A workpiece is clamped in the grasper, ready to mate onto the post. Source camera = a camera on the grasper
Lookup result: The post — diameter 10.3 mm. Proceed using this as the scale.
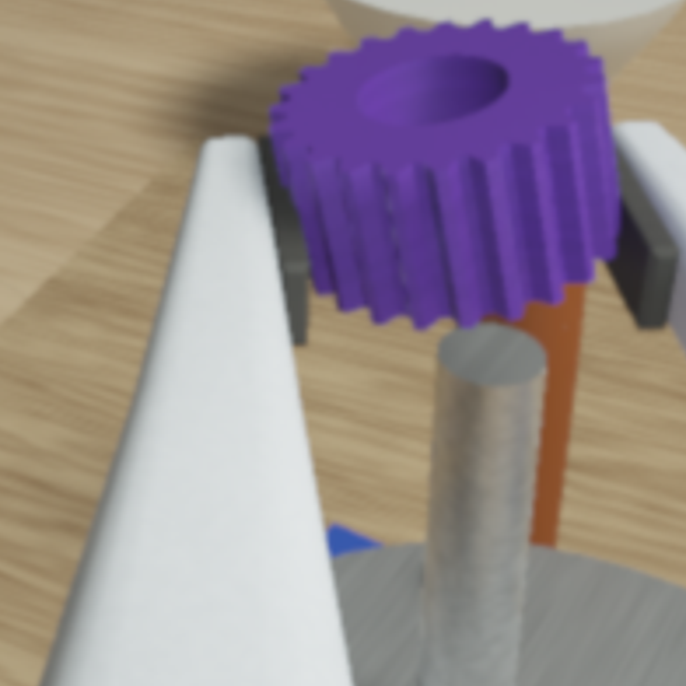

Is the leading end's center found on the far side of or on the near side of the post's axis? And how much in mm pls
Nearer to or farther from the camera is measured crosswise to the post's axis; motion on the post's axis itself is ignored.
Near side, 16 mm
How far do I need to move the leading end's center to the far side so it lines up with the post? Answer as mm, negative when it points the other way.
16
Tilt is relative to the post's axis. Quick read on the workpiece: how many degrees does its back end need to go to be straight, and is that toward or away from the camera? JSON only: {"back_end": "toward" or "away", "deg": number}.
{"back_end": "away", "deg": 3}
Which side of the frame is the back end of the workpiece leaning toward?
Left
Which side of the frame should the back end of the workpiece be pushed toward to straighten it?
Right
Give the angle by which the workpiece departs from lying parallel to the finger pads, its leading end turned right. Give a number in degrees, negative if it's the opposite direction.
11
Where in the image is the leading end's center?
[457, 235]
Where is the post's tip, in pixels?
[491, 354]
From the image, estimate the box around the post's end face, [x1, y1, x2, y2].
[436, 323, 546, 386]
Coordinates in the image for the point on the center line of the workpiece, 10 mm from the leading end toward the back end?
[438, 125]
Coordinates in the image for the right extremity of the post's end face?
[546, 359]
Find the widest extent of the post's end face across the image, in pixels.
110 px
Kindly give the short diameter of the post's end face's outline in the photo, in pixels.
62 px
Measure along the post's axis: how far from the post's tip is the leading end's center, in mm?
22 mm
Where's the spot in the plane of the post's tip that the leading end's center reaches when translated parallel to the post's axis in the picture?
[443, 453]
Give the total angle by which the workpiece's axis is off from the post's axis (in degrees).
11°
